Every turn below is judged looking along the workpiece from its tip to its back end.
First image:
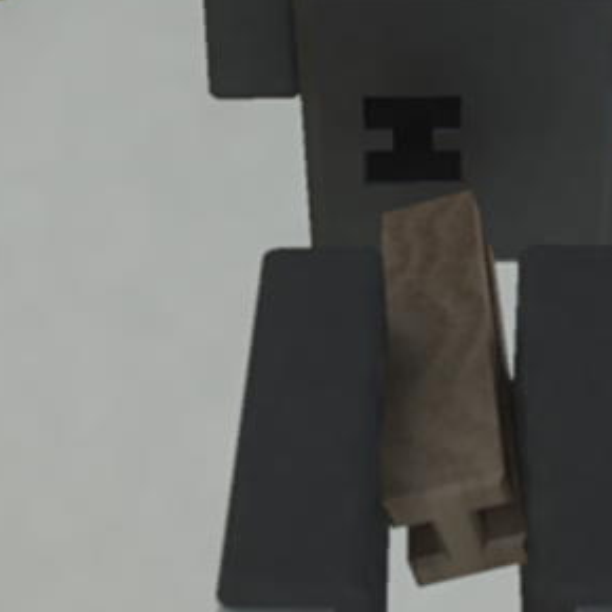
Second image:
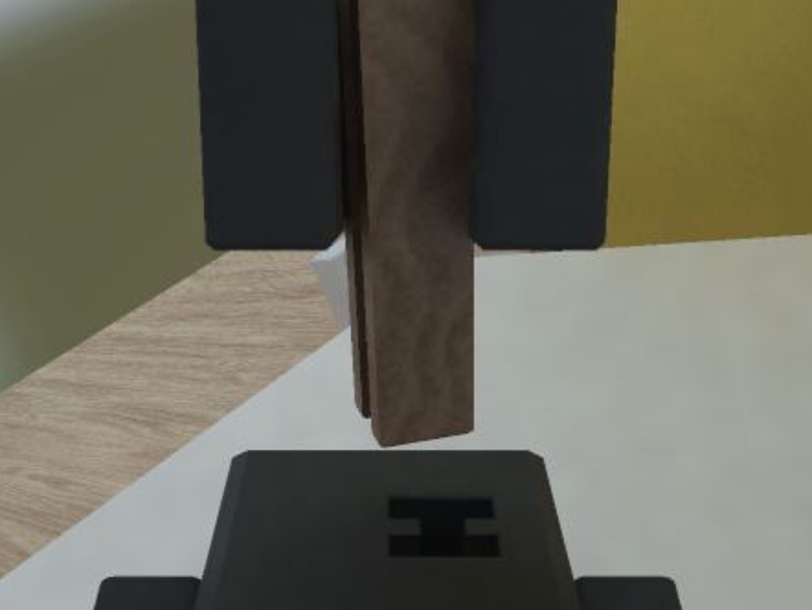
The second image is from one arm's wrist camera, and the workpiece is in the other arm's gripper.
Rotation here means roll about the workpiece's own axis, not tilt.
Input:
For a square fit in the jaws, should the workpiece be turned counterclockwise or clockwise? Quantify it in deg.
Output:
16 degrees counterclockwise

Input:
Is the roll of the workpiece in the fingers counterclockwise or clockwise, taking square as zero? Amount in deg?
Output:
16 degrees clockwise
